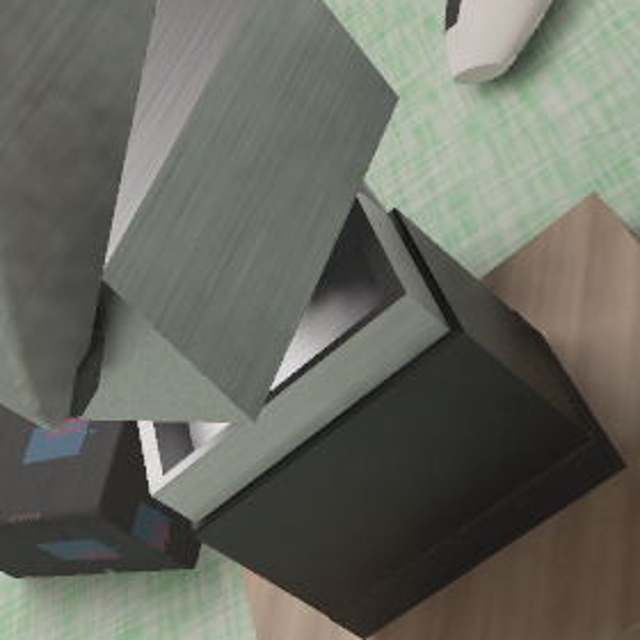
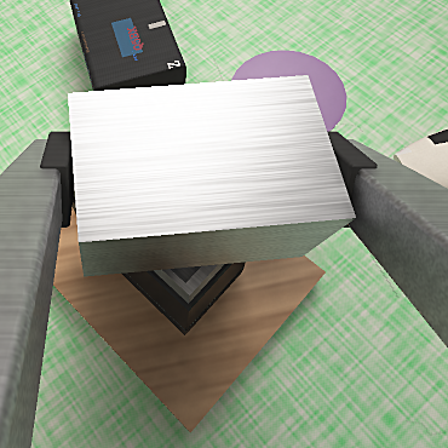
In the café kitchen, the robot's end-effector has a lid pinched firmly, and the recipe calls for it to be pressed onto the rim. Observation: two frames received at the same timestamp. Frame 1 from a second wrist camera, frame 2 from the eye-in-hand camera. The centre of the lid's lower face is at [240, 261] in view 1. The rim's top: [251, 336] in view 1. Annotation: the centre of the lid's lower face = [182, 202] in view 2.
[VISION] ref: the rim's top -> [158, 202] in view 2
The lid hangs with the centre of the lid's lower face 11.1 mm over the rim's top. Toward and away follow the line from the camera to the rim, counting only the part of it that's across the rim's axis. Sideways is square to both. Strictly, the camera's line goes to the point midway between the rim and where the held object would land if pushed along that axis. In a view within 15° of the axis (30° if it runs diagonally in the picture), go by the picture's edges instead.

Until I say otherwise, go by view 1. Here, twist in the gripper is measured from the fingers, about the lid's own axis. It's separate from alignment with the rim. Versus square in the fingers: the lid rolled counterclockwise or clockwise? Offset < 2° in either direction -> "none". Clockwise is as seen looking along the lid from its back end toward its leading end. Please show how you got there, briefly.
Across its leading end, its midline runs from [161, 422] to [308, 122]
Square in the fingers, that would run from [149, 421] to [320, 119]
So it's rolled about 5° counterclockwise
So: Counterclockwise

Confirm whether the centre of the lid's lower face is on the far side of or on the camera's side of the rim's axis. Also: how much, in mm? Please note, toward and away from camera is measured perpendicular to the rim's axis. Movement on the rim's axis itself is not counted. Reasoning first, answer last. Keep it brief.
View 1: leading end at [240, 261], rim at [251, 336]
View 2: leading end at [182, 202], rim at [158, 202]
Let g be the gap along the axis, d the offset away from view 1's camera, and s the offset downward in view 1
s ≈ -7.9 mm
In view 1 it looks 7.6 mm out along the axis: 0.81 g + 0.58 d + 0.02 s = 7.6
In view 2 it looks -0.4 mm out along the axis: 0.4 g + 0.84 d + 0.37 s = -0.4
Solving: g = 11.3 mm, d = -2.4 mm
So: Camera's side, 2.4 mm

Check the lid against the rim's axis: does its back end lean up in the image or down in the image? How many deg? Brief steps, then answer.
Leading end at [240, 261]
20 mm back along its center line: [153, 170]
If it were straight, that would be at [141, 185]
The difference has a component of 18.5 px up in the image
At about 7.36 px/mm, that's 18.5 / 7.36 = 2.5 mm
Its back end leans asin(2.5 / 20) = 7° that way, so its leading end points down in the image
So: Up, 7°

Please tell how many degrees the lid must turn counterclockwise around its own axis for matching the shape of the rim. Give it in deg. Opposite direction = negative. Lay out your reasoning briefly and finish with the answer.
Across its leading end, its midline runs from [161, 422] to [308, 122]
Matched to the rim, that would run from [95, 363] to [401, 147]
So it's rolled about 51° counterclockwise
So: -51

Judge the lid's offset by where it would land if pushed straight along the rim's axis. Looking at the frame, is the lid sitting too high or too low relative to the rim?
Too high

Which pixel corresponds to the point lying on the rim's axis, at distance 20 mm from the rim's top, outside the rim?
[157, 268]

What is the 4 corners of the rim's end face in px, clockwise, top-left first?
[128, 370], [349, 181], [406, 293], [150, 495]

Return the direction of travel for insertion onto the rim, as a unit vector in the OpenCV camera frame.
[0.73, 0.52, 0.45]

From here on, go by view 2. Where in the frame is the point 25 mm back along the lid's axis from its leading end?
[199, 160]

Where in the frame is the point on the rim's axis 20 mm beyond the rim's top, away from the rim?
[156, 171]

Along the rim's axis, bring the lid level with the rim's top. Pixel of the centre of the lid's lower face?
[181, 217]

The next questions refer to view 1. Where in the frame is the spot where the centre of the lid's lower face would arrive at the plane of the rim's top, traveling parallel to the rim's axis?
[290, 299]

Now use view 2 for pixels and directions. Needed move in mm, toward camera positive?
-4.8 mm

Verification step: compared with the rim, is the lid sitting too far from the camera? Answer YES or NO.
NO
